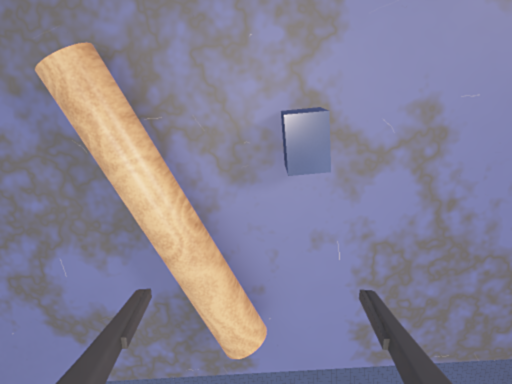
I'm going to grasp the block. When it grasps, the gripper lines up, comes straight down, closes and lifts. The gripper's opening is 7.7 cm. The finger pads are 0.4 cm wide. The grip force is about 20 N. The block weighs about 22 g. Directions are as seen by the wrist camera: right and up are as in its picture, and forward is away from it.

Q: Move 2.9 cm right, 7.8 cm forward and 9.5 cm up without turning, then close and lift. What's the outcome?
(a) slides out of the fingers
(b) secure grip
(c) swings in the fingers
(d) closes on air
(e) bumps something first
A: d

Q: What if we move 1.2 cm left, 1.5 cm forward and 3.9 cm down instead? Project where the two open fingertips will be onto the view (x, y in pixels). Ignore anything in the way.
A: [133, 375] and [319, 376]

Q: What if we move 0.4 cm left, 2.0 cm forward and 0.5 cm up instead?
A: [157, 266] and [336, 267]
